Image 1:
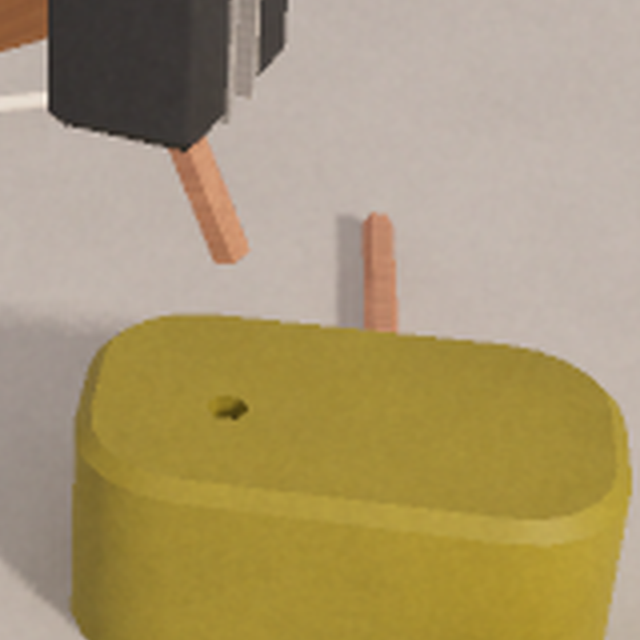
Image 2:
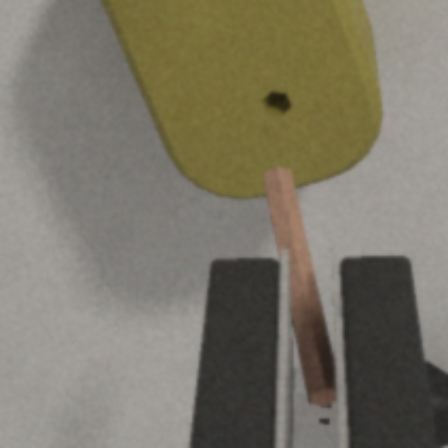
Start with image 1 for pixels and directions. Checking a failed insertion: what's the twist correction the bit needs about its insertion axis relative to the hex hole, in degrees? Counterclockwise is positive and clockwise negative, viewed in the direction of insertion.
16.4°
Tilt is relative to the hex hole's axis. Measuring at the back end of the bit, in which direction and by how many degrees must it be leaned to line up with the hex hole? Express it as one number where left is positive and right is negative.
-21.1°
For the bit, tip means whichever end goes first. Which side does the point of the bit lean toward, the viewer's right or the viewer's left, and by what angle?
The viewer's right, 21.1°
